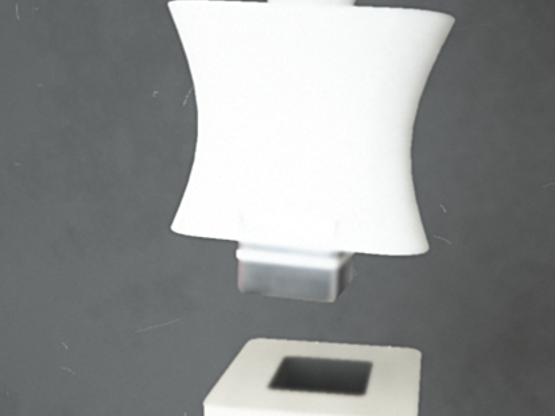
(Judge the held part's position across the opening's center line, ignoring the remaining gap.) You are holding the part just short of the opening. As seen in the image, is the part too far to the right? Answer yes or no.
No

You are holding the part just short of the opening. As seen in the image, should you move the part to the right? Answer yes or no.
Yes

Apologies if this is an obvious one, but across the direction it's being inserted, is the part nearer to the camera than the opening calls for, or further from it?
further

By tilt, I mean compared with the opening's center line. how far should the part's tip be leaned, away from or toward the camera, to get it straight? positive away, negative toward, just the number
+2°

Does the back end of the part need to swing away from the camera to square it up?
No

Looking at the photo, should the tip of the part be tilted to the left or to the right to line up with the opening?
To the right.

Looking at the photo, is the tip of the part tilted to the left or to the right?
To the left.
